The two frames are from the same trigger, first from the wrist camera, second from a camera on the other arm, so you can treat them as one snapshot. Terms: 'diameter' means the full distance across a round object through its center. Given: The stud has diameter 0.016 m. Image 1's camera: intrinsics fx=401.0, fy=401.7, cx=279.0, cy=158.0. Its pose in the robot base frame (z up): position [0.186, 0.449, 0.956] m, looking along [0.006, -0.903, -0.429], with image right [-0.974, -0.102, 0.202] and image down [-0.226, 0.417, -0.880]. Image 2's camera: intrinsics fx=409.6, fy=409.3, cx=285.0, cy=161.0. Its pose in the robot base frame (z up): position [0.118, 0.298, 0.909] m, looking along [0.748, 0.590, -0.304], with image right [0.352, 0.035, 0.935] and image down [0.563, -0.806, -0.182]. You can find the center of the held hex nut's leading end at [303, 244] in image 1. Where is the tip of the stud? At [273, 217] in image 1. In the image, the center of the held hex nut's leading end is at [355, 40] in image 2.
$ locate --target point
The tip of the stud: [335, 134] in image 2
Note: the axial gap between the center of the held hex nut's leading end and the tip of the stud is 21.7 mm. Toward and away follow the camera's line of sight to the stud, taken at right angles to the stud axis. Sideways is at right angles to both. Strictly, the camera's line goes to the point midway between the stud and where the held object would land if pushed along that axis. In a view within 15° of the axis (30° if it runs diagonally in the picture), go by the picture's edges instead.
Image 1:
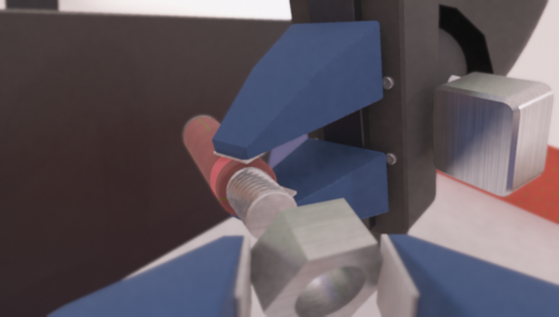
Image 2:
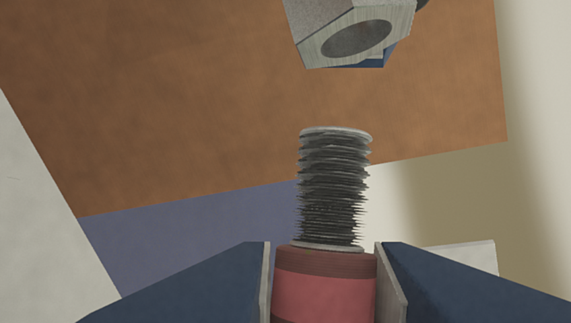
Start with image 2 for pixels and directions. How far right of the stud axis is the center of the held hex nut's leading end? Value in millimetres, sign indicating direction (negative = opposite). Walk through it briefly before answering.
Leading end at [355, 40], stud at [335, 134]
Gap along the axis ≈ 21.7 mm
Pushed straight on, it lands at [348, 135]
Its miss has a component of 13.5 px right
Scale that way ≈ 4.72 px/mm
Offset = 13.5 / 4.72 = 2.9 mm
Answer: 2.9
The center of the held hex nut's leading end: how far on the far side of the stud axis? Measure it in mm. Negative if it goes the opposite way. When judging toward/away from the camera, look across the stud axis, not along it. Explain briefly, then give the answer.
Image 2: leading end at [355, 40], stud at [335, 134]
Image 1: leading end at [303, 244], stud at [273, 217]
Let g be the gap along the axis, d the offset away from image 2's camera, and s the offset to the right in image 2
s ≈ 2.9 mm
In image 2 it looks 21.0 mm out along the axis: 0.98 g - 0.22 d = 21.0
In image 1 it looks 1.2 mm across the axis (right is positive): -0.86 d + 0.52 s = 1.2
Solving: g = 21.5 mm, d = 0.4 mm
Answer: 0.4
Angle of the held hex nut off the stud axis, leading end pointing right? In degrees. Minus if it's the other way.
20
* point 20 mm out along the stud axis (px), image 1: [302, 251]
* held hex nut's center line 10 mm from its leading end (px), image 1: [323, 279]
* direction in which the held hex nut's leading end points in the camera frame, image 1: [-0.37, -0.58, 0.73]
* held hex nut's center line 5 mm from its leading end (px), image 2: [349, 20]
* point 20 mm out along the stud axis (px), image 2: [342, 46]
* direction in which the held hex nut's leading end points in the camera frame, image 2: [0.26, 0.95, -0.17]
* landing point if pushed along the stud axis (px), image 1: [271, 208]
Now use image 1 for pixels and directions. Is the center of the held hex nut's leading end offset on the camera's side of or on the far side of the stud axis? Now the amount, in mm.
camera's side, 2.6 mm
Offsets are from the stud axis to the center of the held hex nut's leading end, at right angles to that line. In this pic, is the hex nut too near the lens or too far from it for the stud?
Too near
